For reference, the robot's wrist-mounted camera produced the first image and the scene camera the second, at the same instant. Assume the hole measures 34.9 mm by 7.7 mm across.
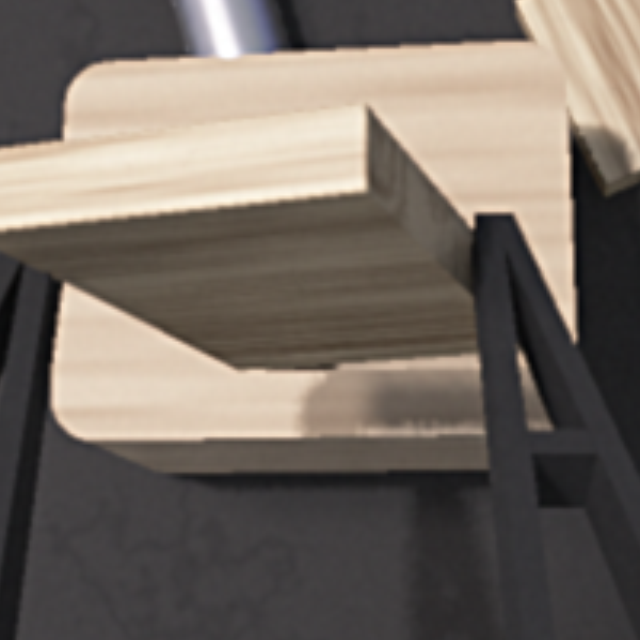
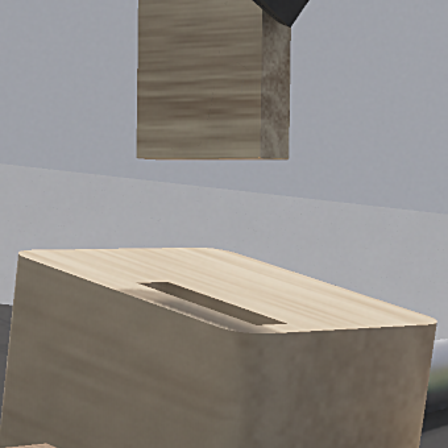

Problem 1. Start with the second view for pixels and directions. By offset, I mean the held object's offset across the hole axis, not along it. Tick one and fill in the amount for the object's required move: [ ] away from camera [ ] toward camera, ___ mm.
Away from camera, 3 mm
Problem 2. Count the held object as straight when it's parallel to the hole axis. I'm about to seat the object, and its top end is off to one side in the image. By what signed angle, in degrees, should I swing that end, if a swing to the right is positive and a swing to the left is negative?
6°
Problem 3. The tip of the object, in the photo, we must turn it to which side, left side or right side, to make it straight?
left
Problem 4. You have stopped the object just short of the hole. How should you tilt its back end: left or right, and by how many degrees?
Right, 6°
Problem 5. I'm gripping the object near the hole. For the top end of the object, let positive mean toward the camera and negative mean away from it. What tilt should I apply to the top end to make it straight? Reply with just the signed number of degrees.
9
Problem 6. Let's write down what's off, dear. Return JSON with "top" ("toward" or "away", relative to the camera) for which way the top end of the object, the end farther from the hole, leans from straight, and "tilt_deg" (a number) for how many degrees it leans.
{"top": "away", "tilt_deg": 9}
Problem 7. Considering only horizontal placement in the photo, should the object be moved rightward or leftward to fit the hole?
It should be moved rightward.
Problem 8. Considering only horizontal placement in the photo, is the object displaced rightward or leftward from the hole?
It's displaced leftward.
